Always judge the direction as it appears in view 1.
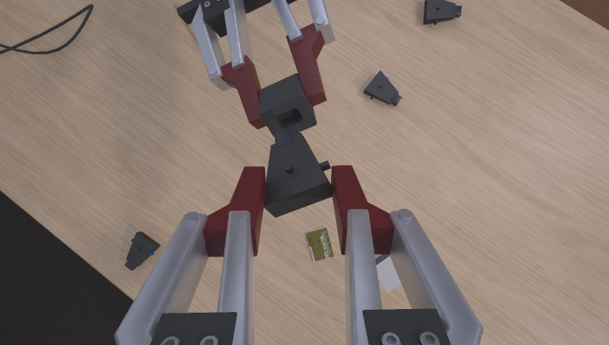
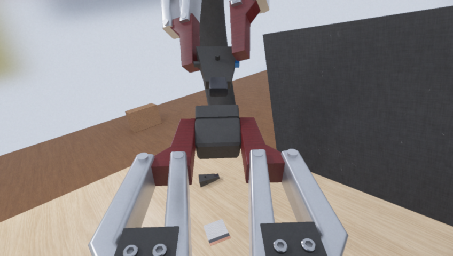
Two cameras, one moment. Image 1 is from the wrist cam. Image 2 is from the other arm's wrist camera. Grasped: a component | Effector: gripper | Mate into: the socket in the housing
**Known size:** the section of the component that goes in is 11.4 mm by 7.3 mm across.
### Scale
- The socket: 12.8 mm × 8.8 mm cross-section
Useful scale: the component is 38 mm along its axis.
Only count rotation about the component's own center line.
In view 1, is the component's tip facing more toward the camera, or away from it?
Away
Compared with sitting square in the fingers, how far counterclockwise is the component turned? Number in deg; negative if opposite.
23
